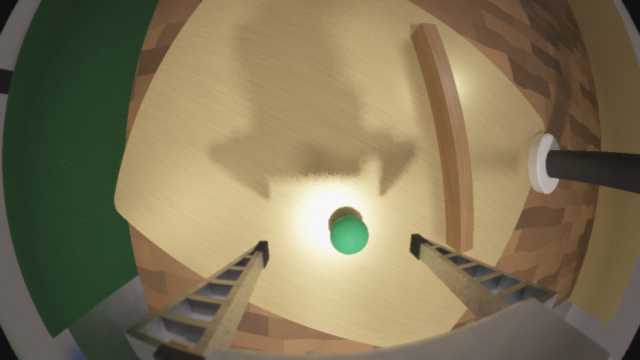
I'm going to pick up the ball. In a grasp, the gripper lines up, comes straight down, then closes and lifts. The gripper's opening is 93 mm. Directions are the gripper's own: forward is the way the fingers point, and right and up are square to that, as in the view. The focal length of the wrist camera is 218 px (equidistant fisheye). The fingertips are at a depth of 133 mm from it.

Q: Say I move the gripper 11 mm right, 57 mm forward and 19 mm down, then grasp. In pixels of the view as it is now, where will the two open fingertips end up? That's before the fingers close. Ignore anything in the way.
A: (295, 243) and (395, 238)

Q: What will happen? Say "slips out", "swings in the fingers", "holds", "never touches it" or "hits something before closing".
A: holds
